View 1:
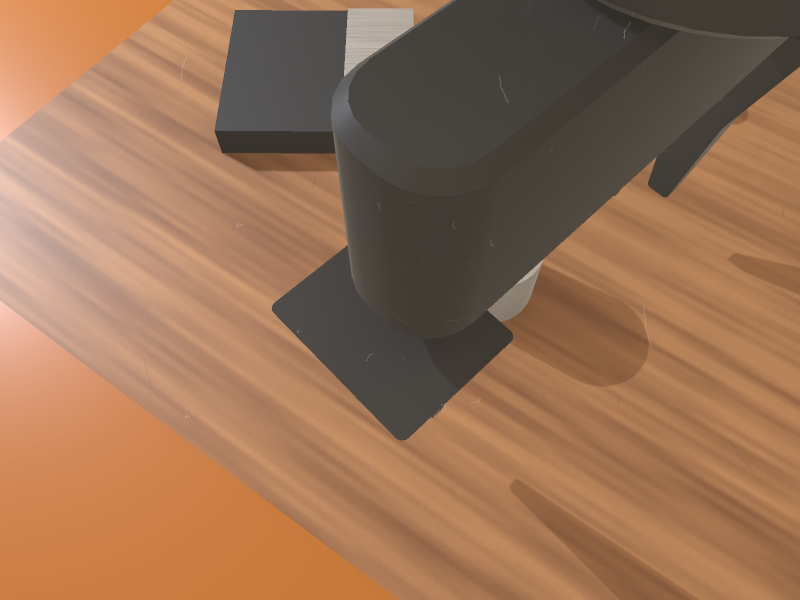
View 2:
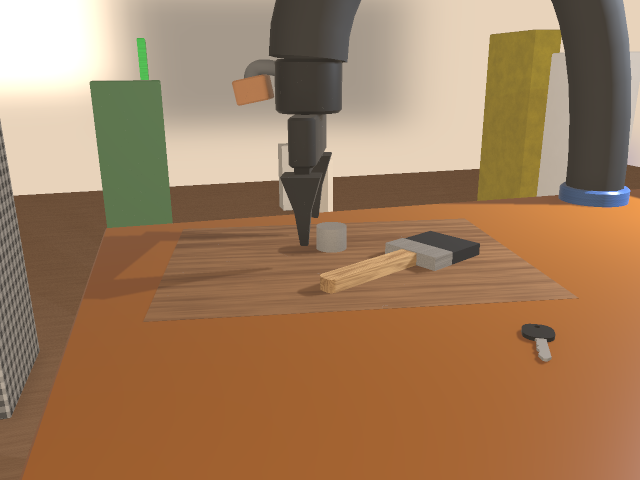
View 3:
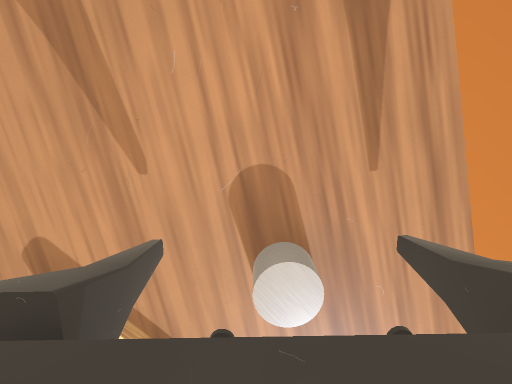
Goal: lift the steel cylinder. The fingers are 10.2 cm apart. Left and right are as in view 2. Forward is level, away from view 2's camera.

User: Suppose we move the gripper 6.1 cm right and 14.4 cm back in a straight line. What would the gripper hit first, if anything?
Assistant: The steel cylinder
